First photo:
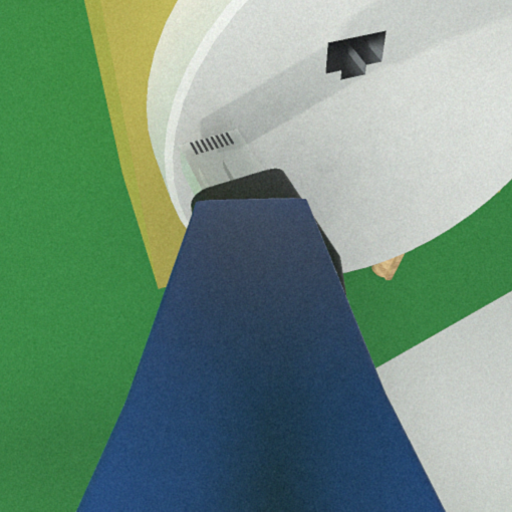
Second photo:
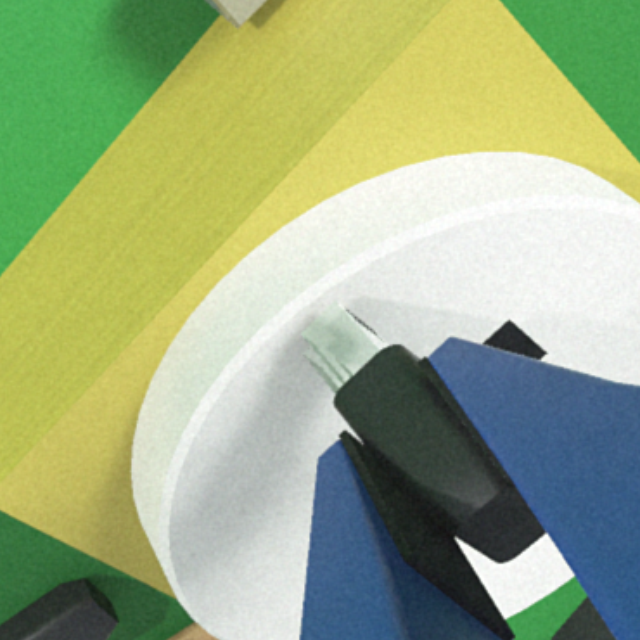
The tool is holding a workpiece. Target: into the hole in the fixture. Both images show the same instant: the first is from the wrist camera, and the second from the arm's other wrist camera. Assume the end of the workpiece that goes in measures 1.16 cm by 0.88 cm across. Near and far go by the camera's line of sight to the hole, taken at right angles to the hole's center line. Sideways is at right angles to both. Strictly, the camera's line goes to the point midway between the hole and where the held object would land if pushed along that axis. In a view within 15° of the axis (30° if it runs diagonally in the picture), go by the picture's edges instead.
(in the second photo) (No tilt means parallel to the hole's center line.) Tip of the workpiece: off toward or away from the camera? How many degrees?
Toward, 4°
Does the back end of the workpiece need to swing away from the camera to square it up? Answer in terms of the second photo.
No
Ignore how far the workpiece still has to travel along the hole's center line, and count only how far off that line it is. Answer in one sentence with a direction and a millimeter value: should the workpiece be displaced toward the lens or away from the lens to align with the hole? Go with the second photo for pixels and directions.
It should be displaced 29.0 mm away from the lens.
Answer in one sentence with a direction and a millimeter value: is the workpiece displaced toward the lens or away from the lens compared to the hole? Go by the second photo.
It is displaced 29.0 mm toward the lens.
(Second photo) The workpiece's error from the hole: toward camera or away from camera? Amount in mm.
Toward camera, 29.0 mm.
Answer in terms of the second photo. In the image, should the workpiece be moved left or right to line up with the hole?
Right
